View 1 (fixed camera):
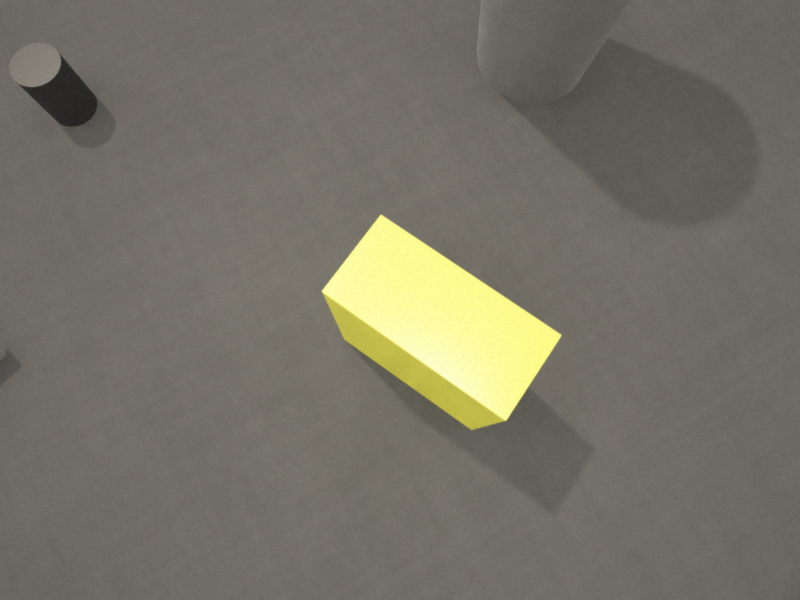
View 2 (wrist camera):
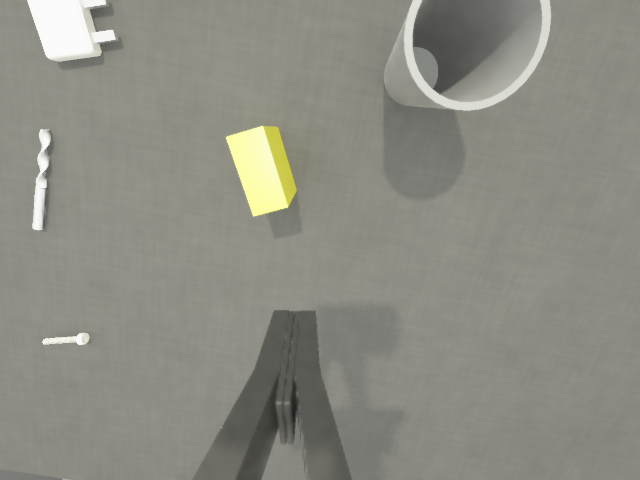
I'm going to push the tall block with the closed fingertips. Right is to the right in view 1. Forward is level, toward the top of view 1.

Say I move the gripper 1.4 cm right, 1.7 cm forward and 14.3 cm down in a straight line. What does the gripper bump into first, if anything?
Nothing
